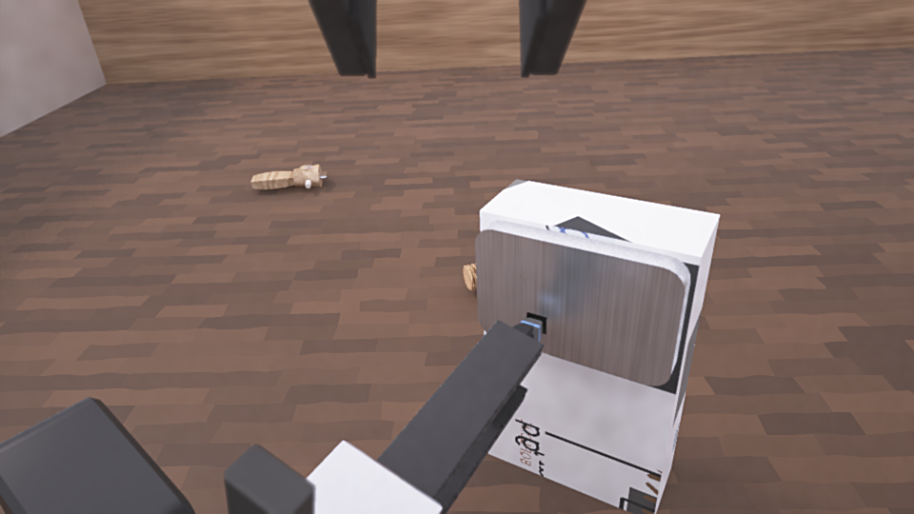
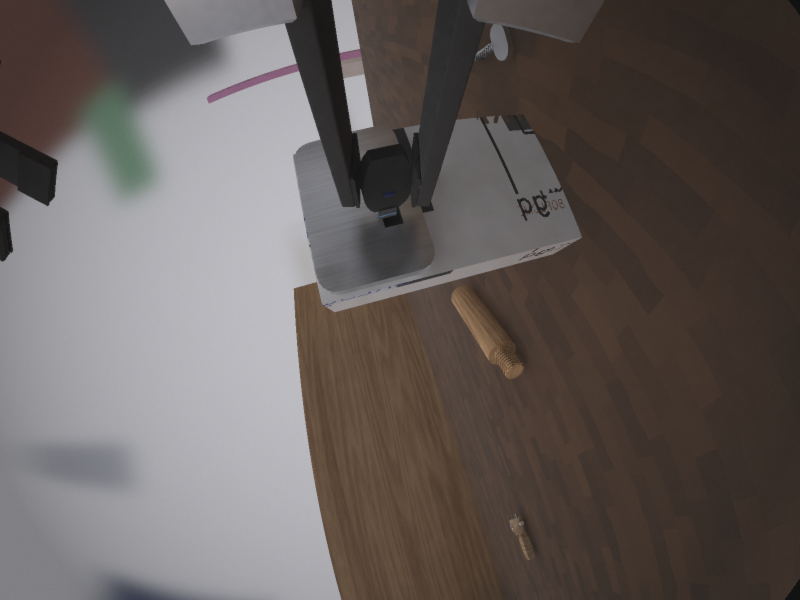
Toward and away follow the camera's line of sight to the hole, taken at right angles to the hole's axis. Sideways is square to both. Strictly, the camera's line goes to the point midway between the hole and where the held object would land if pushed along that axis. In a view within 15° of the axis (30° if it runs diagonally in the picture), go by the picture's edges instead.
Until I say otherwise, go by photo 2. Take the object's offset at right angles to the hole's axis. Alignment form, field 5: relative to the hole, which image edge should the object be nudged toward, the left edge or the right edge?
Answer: Right edge
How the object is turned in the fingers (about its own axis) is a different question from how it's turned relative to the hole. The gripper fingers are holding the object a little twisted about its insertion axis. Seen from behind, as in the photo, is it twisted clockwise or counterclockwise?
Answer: Counterclockwise
